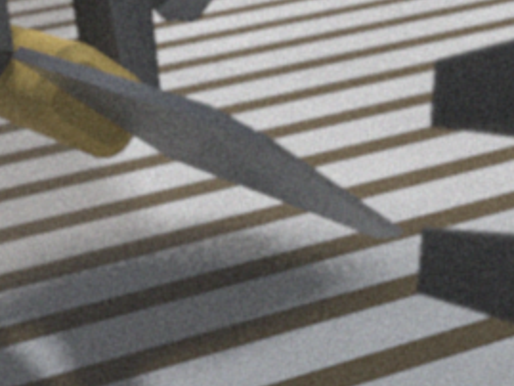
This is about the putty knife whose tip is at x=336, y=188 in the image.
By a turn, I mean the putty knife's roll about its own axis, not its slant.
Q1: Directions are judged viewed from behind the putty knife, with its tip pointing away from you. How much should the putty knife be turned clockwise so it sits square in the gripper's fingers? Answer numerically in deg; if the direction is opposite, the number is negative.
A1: +17

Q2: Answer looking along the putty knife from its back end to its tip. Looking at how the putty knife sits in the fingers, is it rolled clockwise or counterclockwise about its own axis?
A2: counterclockwise

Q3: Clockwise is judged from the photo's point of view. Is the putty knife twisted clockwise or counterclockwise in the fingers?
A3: clockwise

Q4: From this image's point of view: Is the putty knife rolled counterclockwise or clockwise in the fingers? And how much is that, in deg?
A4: 17° clockwise
